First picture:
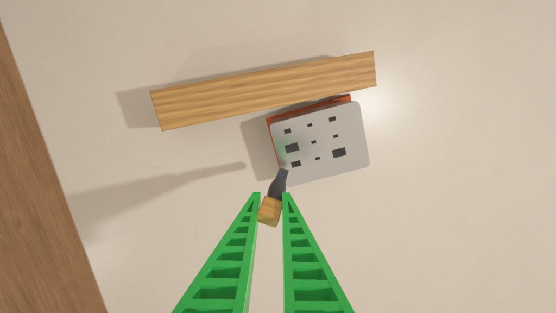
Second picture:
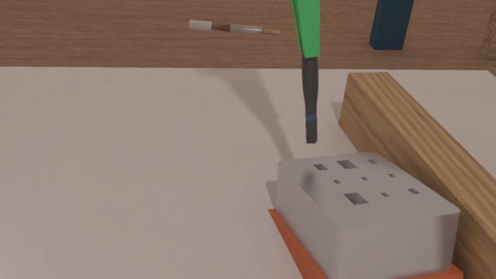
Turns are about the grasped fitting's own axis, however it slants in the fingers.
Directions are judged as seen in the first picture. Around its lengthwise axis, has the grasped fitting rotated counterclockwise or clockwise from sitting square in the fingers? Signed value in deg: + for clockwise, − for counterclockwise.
16.4
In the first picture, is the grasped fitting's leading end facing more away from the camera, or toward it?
away
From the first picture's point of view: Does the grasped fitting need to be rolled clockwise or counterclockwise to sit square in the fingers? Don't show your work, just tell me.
counterclockwise
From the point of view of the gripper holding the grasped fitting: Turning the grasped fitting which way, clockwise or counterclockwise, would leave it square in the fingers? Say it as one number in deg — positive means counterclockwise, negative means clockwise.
16.4
